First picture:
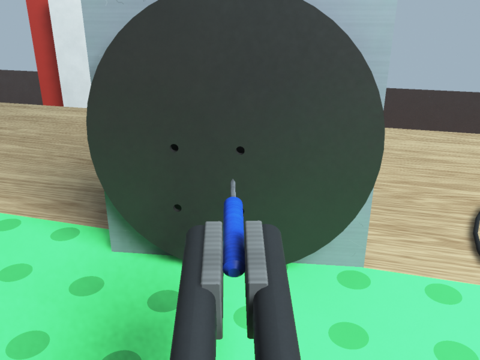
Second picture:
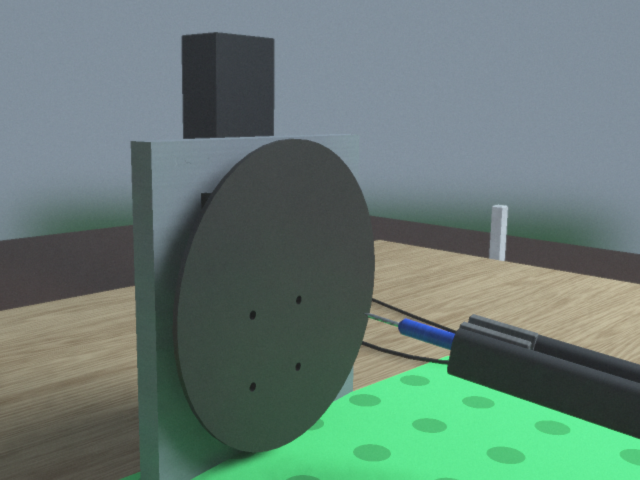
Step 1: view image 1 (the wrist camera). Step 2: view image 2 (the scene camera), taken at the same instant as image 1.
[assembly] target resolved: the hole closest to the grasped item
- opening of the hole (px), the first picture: x=240, y=150
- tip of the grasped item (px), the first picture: x=232, y=179
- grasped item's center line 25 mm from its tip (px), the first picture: x=233, y=209
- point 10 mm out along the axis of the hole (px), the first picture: x=238, y=156
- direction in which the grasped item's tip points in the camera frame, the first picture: [-0.02, -0.52, 0.86]
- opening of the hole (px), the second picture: x=298, y=300
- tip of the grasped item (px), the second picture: x=363, y=313
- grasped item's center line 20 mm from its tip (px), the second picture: x=400, y=325
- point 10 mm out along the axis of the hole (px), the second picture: x=313, y=303
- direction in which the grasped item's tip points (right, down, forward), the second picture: [-0.87, -0.24, 0.43]
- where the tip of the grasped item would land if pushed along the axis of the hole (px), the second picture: x=299, y=300
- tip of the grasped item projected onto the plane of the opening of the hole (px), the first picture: x=241, y=151

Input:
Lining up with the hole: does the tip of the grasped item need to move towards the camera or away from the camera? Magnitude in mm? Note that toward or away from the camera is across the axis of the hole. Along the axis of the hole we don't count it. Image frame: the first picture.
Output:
0.2 mm towards

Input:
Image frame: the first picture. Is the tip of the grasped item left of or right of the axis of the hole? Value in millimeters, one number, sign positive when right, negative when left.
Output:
1.0

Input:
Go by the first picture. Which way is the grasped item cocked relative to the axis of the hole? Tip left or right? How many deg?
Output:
9.6° left

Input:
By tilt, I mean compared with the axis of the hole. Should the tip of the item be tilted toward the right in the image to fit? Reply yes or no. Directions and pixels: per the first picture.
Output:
yes

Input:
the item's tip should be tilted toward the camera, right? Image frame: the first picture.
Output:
no
